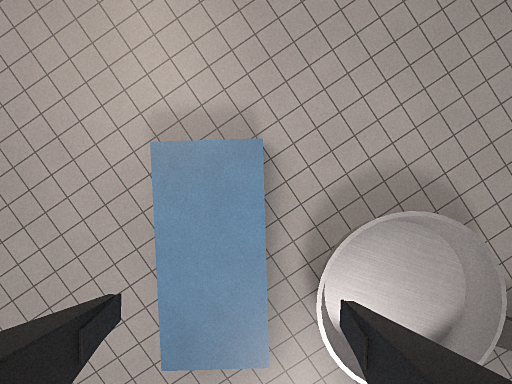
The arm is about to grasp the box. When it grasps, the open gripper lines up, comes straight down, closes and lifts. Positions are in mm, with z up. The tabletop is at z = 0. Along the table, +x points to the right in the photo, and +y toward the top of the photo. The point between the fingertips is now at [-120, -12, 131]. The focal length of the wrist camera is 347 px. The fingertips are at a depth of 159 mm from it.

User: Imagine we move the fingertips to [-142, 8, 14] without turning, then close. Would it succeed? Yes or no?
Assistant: Yes

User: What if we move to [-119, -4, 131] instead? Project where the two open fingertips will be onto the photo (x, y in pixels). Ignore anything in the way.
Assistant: [124, 289] and [343, 296]

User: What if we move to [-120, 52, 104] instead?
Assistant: [140, 166] and [330, 172]

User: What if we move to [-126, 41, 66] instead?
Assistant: [150, 184] and [307, 189]

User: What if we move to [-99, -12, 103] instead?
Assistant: [181, 286] and [367, 291]

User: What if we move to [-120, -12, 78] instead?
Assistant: [155, 272] and [319, 277]

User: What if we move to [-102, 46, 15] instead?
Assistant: [201, 175] and [329, 178]

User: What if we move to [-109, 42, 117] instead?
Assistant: [152, 187] and [357, 192]
